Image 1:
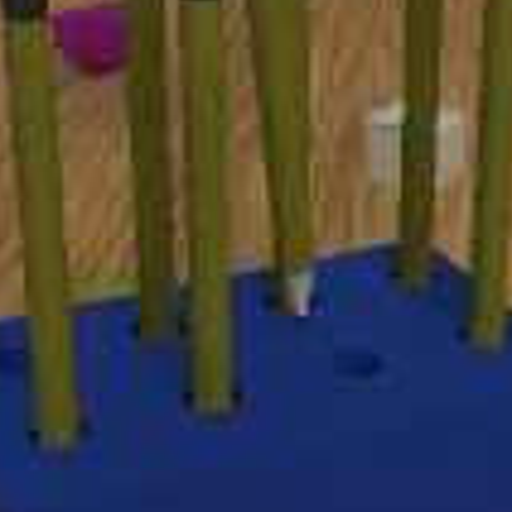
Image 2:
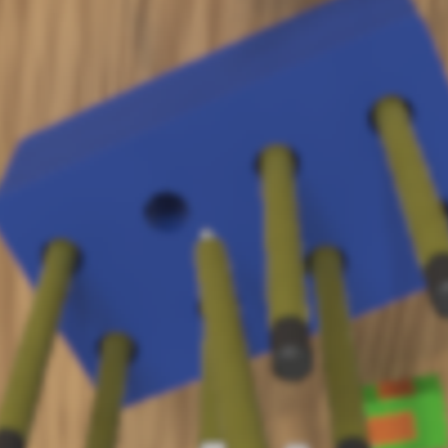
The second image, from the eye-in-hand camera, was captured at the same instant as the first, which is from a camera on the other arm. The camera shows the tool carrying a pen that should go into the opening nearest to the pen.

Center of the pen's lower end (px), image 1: (303, 329)
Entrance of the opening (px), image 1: (354, 363)
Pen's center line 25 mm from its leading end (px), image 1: (290, 209)
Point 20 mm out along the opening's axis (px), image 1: (355, 266)
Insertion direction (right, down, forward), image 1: [0.00, 0.91, 0.41]
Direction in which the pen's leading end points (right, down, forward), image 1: [0.09, 0.88, 0.47]
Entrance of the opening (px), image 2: (166, 212)
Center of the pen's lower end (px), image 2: (206, 228)
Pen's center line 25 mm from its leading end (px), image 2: (214, 273)
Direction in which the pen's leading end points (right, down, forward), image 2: [-0.15, -0.35, 0.92]
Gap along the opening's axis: 6.8 mm
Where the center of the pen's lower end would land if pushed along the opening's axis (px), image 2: (207, 215)
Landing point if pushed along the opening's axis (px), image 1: (303, 361)
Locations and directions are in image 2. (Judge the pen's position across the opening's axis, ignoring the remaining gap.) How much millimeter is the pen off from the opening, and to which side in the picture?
9.4 mm to the right
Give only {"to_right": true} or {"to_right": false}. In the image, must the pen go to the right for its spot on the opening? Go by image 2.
{"to_right": false}
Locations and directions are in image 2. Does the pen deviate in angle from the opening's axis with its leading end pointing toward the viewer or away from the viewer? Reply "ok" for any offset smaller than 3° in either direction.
Away
